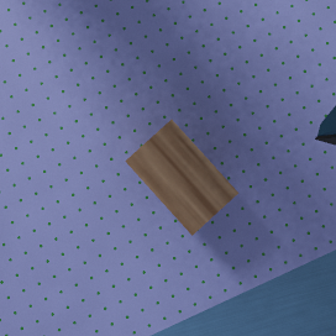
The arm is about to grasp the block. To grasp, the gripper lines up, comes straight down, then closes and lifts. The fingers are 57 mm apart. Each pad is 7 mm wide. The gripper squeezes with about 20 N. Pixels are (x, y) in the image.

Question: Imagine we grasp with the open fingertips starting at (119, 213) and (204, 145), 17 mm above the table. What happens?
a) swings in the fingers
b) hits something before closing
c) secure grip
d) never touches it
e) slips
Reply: c
